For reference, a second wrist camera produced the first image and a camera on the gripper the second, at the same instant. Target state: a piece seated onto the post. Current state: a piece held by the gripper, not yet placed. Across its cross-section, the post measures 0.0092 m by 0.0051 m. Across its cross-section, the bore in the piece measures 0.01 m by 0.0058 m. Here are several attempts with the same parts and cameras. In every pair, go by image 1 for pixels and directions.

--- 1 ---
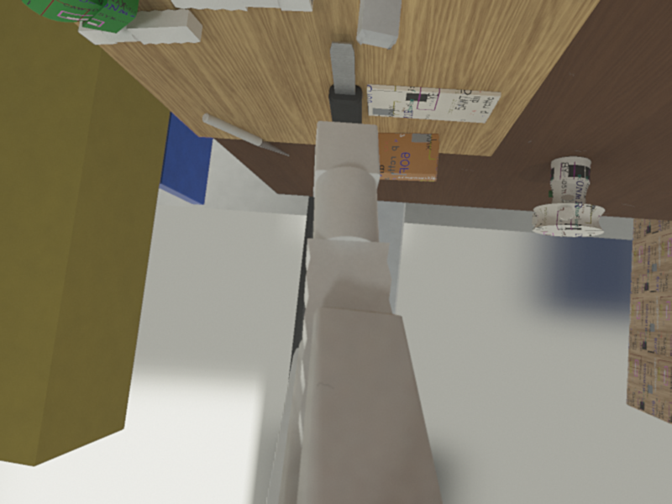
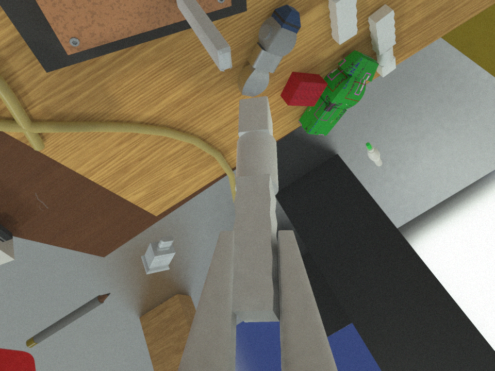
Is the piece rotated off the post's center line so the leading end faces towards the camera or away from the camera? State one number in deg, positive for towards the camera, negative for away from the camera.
-26
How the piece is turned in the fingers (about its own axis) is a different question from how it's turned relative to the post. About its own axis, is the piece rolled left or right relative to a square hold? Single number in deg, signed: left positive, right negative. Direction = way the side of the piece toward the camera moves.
8
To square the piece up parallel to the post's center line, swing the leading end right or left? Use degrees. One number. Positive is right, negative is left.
5
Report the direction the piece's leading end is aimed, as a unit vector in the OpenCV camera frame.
[0.01, -0.85, 0.52]
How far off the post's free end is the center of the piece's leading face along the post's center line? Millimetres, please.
25 mm

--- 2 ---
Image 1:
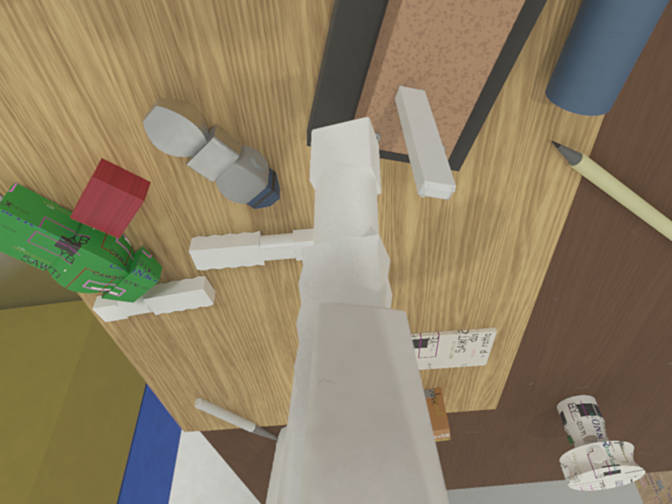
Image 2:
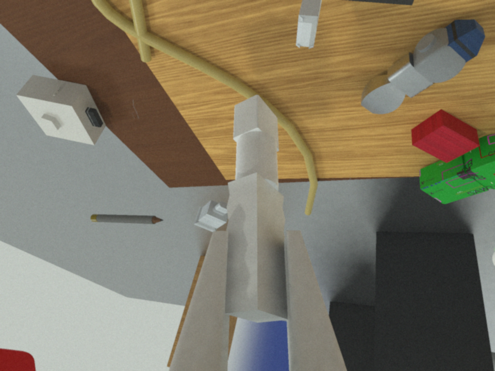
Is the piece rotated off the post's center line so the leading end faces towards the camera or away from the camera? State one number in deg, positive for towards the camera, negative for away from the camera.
10
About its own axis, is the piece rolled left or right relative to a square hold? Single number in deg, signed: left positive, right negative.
31
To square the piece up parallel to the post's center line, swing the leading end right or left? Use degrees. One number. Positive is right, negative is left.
-5
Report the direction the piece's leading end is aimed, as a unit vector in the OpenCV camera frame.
[0.01, -0.85, 0.52]
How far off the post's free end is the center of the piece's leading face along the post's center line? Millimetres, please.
2 mm

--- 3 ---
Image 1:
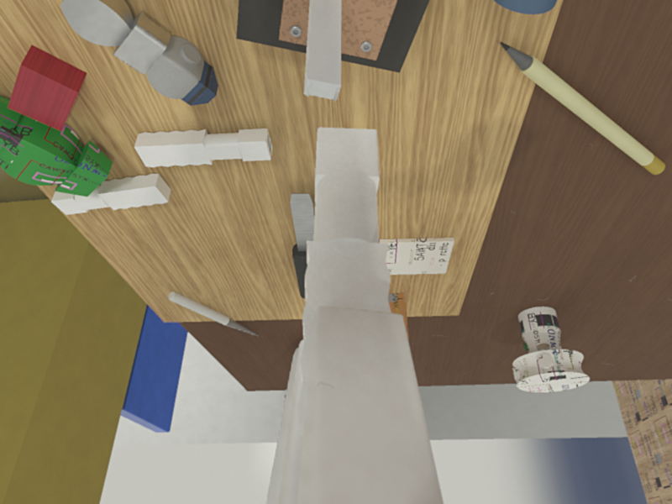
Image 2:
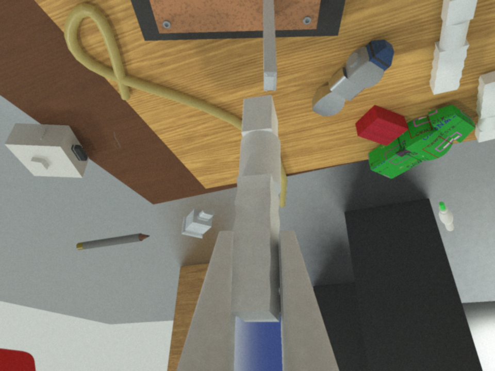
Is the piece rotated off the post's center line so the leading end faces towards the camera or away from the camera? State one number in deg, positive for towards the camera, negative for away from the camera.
-1
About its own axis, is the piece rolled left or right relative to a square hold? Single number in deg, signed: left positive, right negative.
11
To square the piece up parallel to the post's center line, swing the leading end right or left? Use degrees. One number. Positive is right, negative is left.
0
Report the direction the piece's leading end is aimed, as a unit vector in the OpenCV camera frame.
[0.01, -0.84, 0.55]
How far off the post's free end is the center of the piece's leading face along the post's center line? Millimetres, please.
20 mm

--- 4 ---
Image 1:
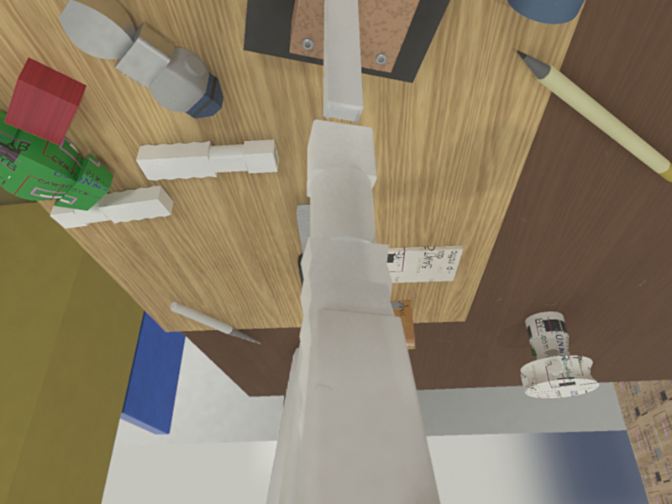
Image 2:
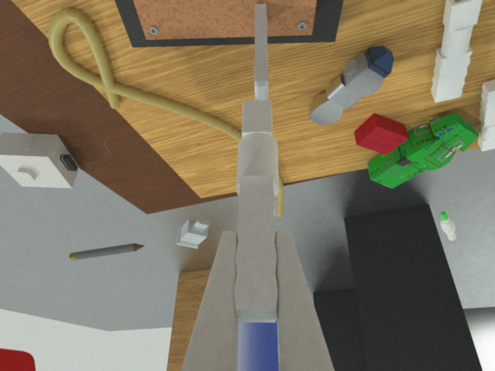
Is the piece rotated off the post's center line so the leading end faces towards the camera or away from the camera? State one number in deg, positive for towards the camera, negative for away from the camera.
0
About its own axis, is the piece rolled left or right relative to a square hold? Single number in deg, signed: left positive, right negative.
1
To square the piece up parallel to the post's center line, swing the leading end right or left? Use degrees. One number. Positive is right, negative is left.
1
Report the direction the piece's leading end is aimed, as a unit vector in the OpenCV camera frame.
[-0.02, -0.85, 0.52]
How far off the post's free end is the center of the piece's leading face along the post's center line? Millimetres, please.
10 mm

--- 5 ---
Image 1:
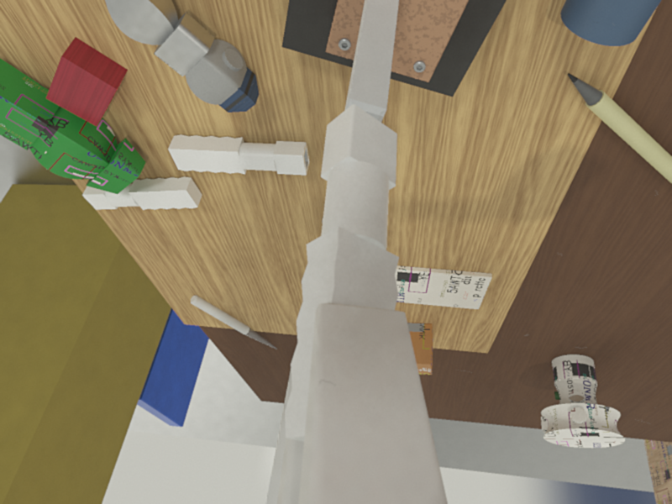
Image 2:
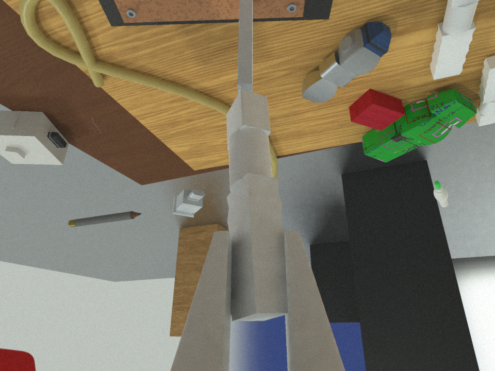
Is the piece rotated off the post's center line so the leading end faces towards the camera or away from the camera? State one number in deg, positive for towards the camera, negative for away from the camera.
4
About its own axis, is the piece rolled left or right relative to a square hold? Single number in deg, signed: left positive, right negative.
-26
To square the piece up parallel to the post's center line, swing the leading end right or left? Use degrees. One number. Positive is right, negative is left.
3
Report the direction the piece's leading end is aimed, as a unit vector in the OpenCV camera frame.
[0.08, -0.87, 0.48]
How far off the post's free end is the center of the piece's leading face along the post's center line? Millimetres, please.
5 mm

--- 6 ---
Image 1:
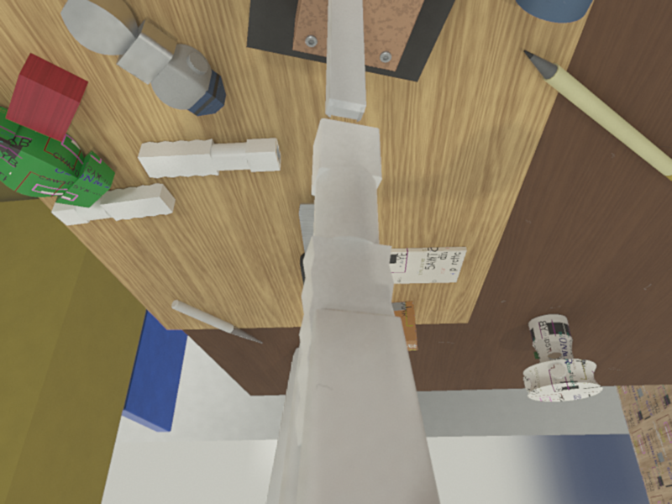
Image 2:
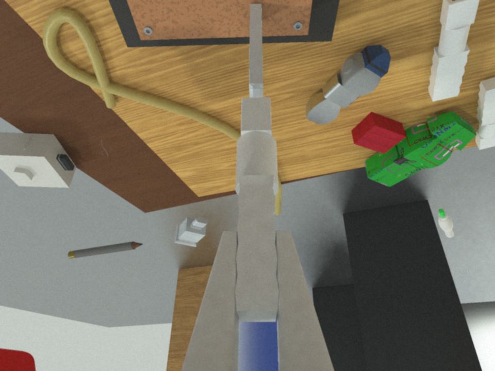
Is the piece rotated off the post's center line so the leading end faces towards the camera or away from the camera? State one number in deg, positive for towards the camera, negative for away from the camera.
0
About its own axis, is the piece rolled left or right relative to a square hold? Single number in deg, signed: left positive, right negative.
0
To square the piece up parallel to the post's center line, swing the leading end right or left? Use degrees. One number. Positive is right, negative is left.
0
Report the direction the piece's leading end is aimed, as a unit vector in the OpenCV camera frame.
[0.01, -0.85, 0.52]
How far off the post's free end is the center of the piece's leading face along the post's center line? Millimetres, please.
8 mm
